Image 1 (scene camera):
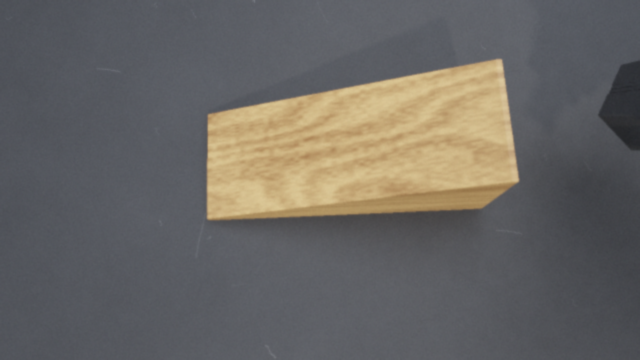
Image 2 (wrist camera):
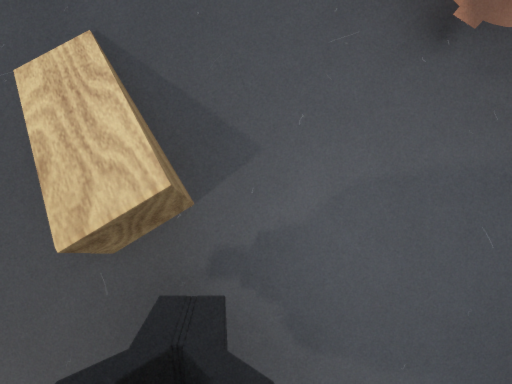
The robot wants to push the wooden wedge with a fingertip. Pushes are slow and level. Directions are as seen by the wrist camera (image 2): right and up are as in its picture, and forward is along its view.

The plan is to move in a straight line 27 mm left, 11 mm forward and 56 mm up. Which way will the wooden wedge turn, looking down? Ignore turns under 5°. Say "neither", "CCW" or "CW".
CCW
